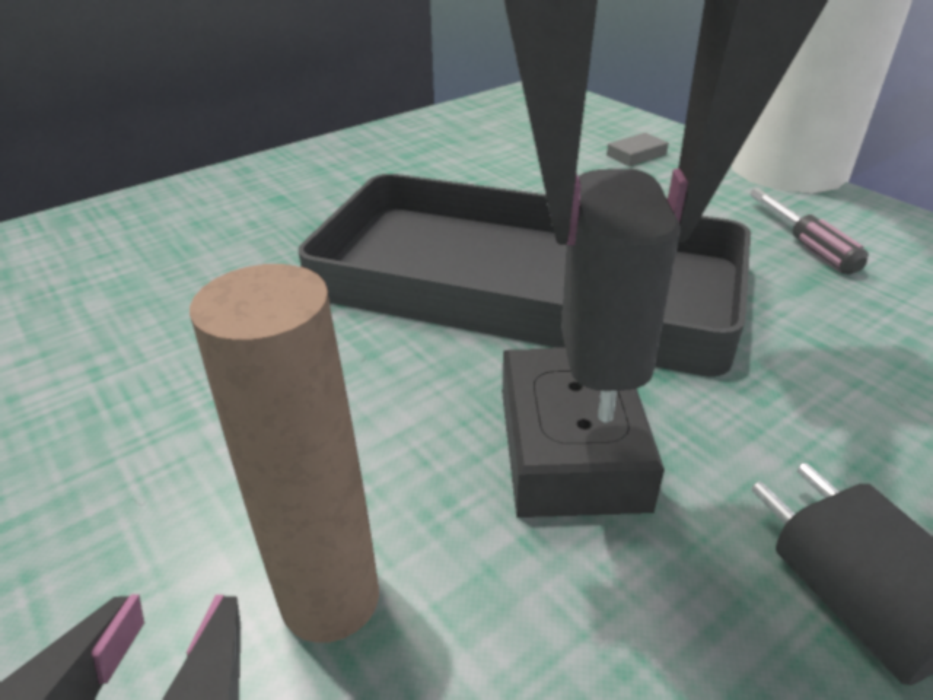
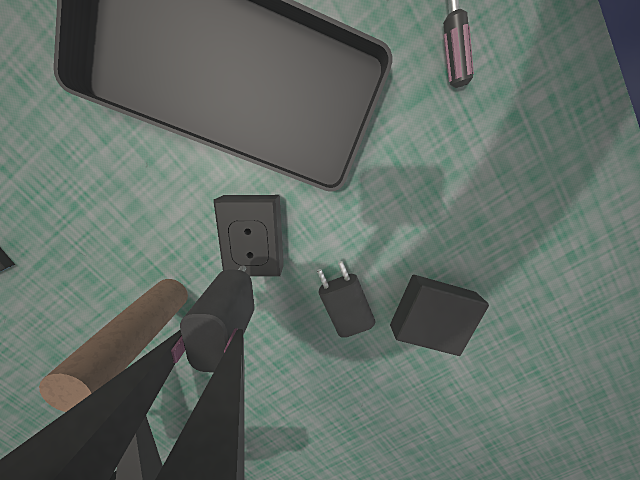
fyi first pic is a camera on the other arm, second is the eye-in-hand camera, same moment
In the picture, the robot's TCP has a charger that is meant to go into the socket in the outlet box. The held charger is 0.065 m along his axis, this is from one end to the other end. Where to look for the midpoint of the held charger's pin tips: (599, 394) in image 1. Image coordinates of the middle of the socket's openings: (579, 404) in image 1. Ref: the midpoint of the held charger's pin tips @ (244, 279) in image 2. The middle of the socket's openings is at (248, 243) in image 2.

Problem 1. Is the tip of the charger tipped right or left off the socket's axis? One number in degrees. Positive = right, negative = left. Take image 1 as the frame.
1
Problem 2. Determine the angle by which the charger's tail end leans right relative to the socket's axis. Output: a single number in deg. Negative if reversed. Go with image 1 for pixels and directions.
-1
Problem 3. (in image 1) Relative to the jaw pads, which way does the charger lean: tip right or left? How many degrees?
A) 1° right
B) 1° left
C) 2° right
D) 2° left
C
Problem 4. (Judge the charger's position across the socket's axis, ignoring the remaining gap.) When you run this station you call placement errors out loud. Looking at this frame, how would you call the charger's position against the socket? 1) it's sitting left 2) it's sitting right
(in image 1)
2
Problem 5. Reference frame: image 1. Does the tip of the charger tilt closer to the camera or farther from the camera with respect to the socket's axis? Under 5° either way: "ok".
ok
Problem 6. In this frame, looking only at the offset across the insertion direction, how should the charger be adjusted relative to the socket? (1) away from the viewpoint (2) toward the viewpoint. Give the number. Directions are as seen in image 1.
1
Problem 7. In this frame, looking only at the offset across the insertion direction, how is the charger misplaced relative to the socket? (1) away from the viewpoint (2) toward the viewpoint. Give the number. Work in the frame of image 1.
2
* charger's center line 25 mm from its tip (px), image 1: (607, 329)
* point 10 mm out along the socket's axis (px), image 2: (245, 248)
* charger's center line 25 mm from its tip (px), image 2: (232, 299)
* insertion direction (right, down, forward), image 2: [0.00, -0.31, 0.95]
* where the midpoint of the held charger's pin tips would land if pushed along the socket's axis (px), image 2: (252, 267)
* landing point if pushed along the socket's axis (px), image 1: (592, 446)
